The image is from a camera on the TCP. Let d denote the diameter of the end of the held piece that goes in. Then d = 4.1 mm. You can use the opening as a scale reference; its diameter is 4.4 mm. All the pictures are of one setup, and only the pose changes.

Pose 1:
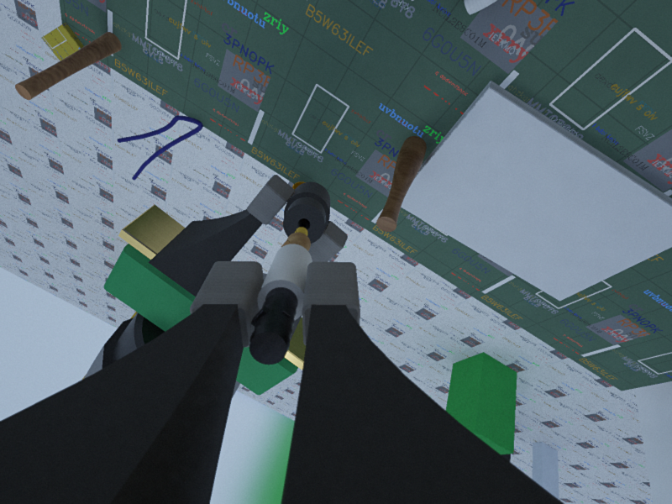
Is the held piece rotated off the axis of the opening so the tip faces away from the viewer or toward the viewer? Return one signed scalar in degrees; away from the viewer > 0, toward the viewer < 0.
0
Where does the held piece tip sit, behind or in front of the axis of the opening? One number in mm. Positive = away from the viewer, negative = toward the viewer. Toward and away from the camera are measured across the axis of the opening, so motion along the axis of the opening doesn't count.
0.0
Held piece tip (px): (301, 233)
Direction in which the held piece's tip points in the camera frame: [0.00, -0.32, 0.95]

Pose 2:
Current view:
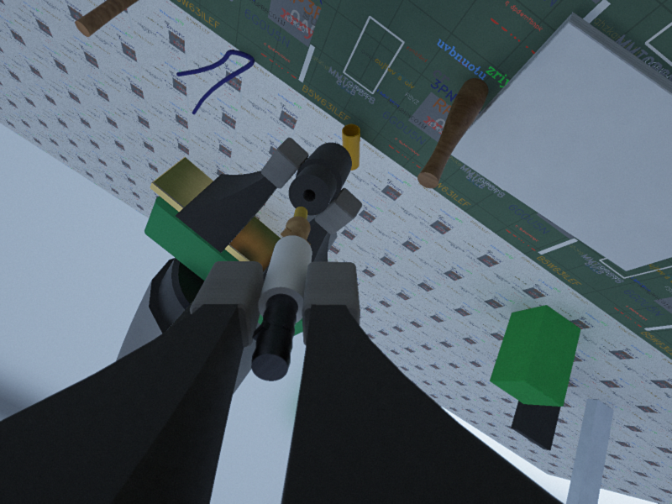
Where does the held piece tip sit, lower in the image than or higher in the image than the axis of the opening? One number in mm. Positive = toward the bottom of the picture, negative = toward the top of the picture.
1.5
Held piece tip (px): (301, 212)
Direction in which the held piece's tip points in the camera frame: [0.00, -0.47, 0.88]
